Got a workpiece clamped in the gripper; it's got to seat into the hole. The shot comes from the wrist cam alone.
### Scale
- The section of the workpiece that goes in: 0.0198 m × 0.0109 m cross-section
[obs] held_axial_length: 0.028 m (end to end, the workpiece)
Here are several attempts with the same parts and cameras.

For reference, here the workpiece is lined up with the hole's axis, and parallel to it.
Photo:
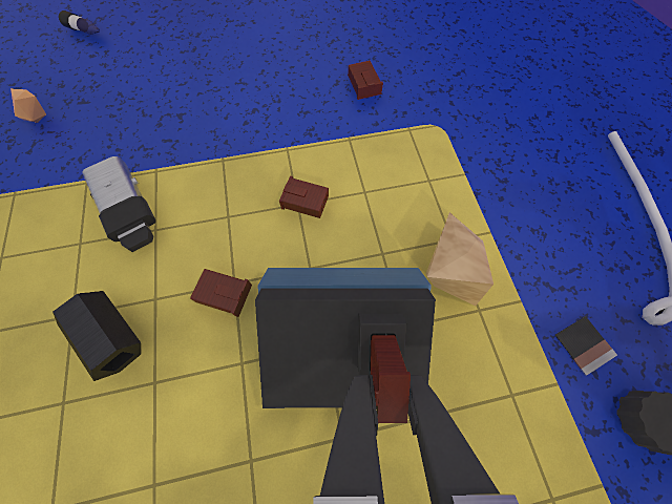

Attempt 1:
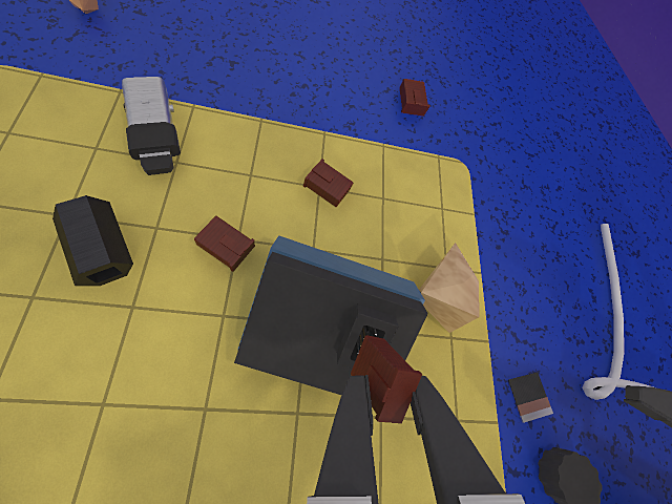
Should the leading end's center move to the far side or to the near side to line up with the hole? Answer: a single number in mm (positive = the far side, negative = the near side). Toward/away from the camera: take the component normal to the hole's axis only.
1.9
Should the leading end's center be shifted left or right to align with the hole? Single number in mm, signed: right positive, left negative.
0.8
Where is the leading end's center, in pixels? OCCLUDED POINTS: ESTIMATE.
[367, 356]

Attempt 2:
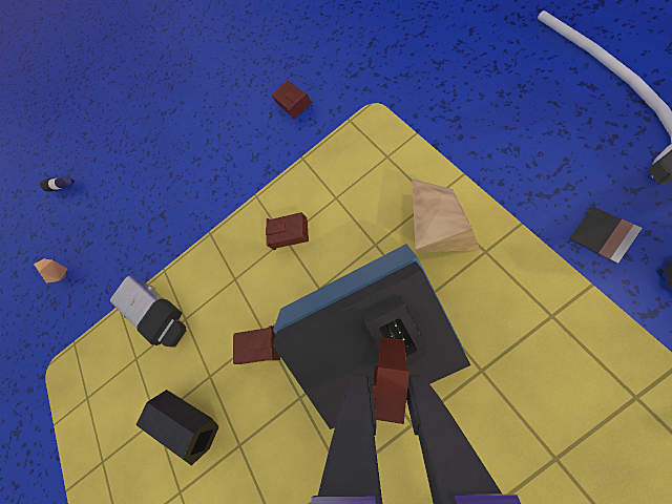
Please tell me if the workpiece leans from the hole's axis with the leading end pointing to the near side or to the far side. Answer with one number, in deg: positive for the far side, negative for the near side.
9
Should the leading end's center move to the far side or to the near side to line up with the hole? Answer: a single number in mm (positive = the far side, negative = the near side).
-2.5
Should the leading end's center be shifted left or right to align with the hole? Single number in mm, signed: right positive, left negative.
6.2
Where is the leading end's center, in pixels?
[390, 358]

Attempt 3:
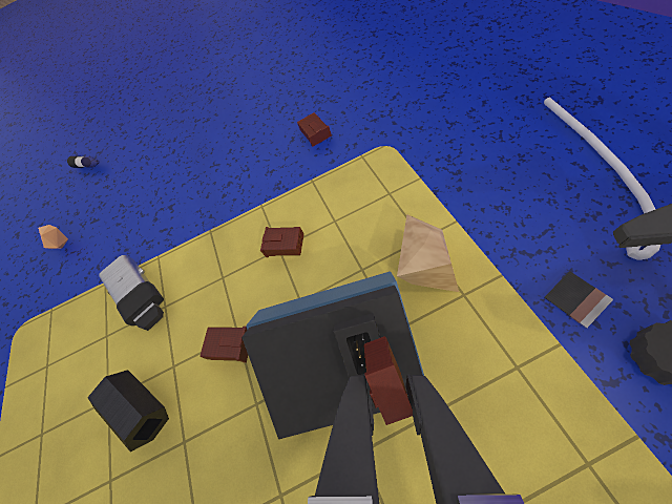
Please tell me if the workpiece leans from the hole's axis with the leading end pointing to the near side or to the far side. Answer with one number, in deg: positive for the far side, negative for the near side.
0
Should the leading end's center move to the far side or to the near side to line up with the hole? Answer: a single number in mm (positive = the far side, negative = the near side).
1.3
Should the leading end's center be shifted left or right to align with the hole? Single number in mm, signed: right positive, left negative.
-8.8
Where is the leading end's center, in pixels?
[382, 359]

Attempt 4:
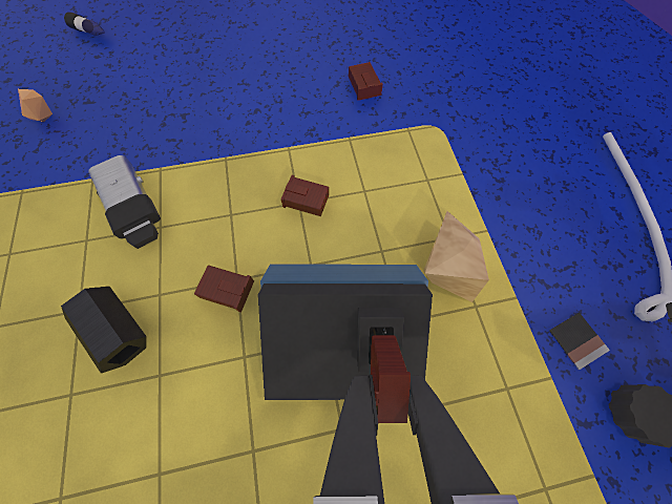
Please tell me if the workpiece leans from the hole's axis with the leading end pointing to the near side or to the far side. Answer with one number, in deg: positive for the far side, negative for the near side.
0
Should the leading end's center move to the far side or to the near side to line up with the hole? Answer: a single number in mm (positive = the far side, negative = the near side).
-0.1
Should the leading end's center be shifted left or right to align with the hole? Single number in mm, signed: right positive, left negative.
0.0
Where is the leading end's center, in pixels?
[382, 354]

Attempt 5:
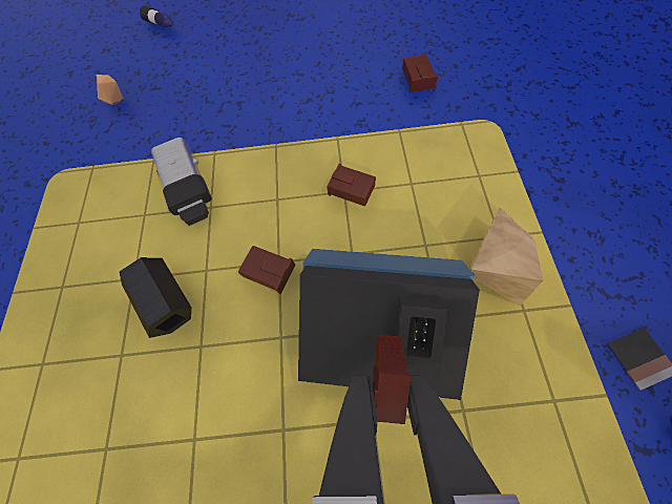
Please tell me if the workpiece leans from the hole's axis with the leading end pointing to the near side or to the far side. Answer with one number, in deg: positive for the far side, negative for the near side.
-1
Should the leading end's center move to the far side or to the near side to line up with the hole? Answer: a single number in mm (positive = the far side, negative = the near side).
-4.1
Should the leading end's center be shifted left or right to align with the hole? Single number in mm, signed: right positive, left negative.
16.0
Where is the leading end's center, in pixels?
[387, 354]

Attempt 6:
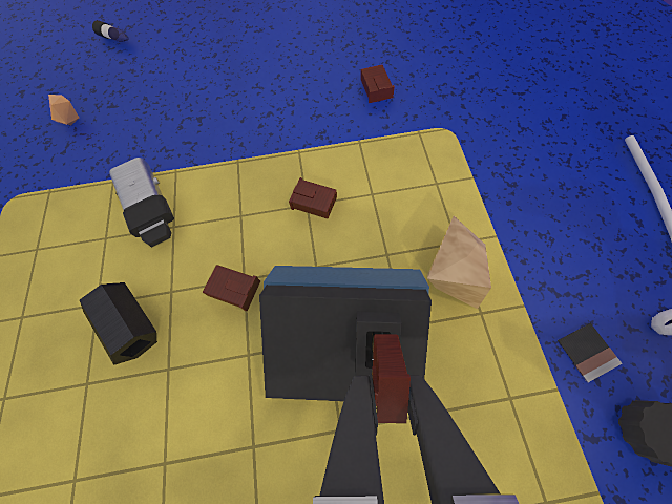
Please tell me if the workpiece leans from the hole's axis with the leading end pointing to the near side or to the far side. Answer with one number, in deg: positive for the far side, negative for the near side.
-3
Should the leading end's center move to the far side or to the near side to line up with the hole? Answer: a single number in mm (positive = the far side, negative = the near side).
3.0
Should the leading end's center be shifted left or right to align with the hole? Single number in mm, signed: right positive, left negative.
-3.2
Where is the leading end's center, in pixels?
[385, 352]

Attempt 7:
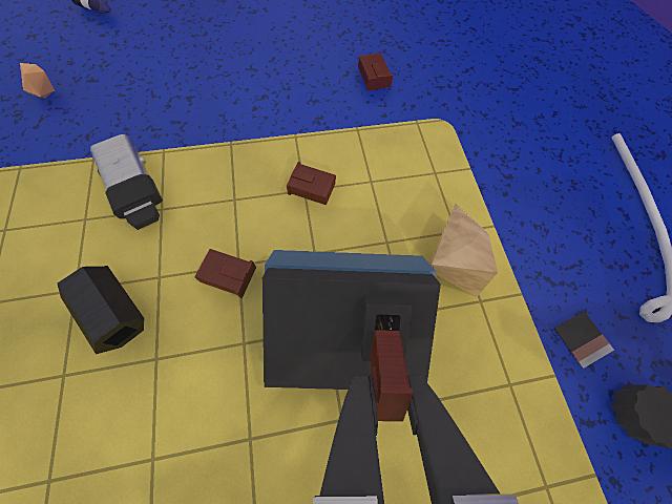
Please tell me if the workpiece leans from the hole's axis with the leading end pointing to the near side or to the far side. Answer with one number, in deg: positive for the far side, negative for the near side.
-21
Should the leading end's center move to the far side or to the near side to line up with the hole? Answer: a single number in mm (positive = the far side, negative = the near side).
-0.6
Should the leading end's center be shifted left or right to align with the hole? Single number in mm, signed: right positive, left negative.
2.1
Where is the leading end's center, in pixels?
[384, 344]
